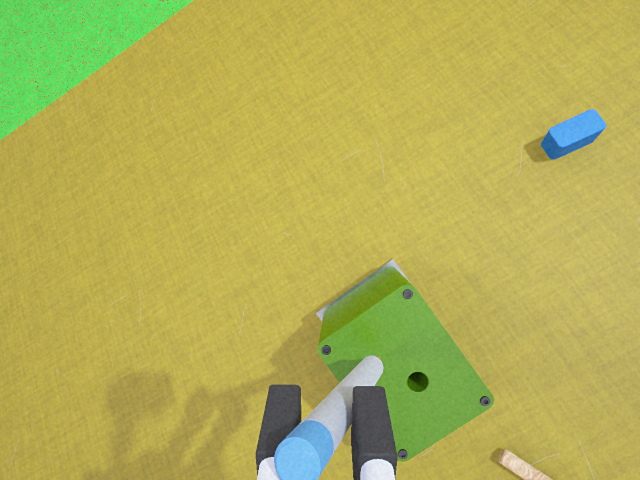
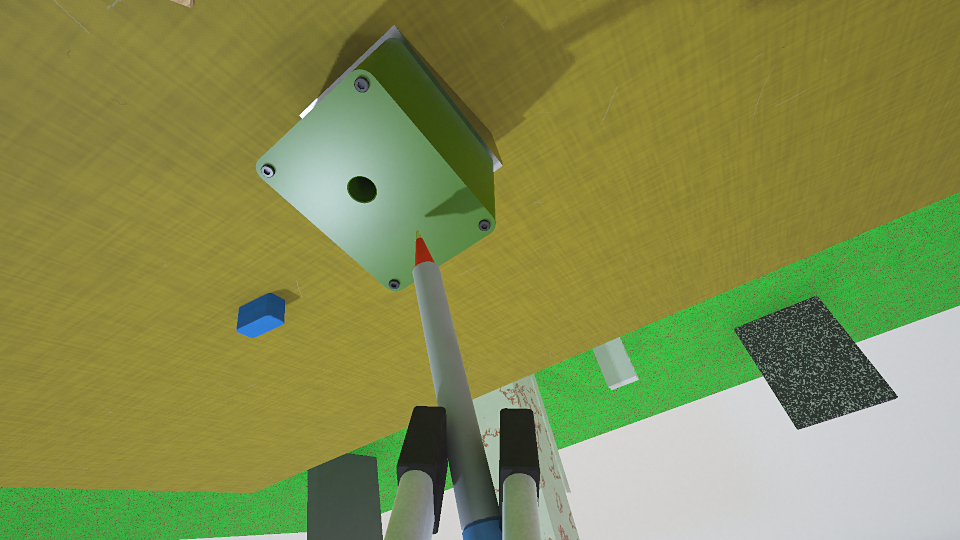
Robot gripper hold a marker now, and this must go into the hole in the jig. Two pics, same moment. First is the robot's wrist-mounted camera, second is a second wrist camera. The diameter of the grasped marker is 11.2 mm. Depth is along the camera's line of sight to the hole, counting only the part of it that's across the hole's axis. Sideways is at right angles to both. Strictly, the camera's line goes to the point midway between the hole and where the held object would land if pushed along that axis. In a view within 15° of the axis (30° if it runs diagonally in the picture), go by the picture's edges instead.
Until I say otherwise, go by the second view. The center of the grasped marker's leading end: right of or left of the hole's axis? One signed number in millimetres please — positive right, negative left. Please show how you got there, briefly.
Leading end at (417, 231), hole at (362, 189)
Gap along the axis ≈ 7.3 mm
Pushed straight in, it lands at (419, 222)
Its miss has a component of 65.1 px right
Scale that way ≈ 2.29 px/mm
Offset = 65.1 / 2.29 = 28.4 mm
Answer: 28.4
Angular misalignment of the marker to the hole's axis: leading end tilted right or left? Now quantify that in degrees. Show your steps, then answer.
Leading end at (417, 231)
50 mm back along its center line: (436, 320)
If it were straight, that would be at (399, 304)
The difference has a component of 41.5 px right
At about 2.74 px/mm, that's 41.5 / 2.74 = 15.1 mm
Its rear end leans asin(15.1 / 50) = 18° that way, so its leading end points left
Answer: Left, 18°
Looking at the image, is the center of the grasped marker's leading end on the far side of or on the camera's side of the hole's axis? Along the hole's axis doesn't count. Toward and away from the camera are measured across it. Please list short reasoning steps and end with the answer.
The second view: leading end at (417, 231), hole at (362, 189)
The first view: leading end at (379, 358), hole at (418, 382)
Let g be the gap along the axis, d the offset away from the second view's camera, and s the offset to the right in the second view
s ≈ 28.4 mm
In the second view it looks 4.8 mm out along the axis: 0.5 g + 0.86 d - 0.12 s = 4.8
In the first view it looks -19.0 mm out along the axis: 0.46 g - 0.57 d - 0.68 s = -19.0
Solving: g = 7.3 mm, d = 5.3 mm
Answer: Far side
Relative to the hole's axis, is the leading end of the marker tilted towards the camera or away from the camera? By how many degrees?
Towards, 4°
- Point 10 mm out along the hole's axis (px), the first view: (421, 390)
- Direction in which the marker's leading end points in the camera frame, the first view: [0.29, 0.12, 0.95]
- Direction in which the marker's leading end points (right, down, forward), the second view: [-0.24, -0.72, 0.65]
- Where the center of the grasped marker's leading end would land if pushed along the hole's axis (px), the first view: (377, 353)
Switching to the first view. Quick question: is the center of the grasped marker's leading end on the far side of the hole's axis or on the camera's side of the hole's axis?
Camera's side
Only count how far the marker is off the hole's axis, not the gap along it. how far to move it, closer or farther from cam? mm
farther, 24.1 mm
